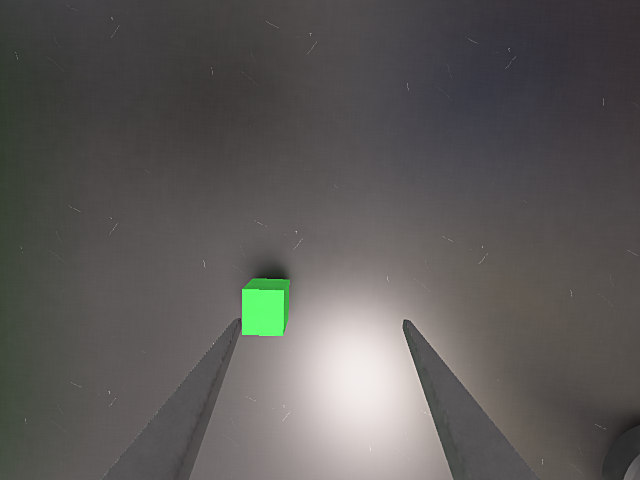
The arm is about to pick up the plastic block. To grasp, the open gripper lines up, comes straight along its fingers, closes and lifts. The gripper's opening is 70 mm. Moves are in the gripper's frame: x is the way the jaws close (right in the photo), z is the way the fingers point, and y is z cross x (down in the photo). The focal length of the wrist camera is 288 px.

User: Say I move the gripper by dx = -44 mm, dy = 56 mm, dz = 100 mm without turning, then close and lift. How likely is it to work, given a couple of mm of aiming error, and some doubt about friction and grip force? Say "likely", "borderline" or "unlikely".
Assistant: likely
